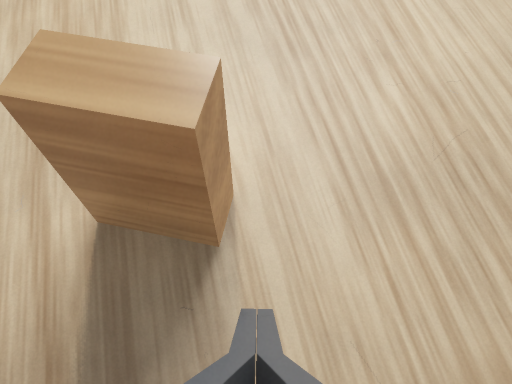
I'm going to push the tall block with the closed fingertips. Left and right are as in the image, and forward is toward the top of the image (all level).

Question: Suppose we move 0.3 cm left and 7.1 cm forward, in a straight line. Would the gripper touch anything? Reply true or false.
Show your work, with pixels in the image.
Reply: Path of the gripper's tip: (256, 337) to (248, 143)
Height above the table: 2.6 cm to 2.6 cm
After 5.2 cm, a finger hits the tall block at (203, 174).
Answer: true
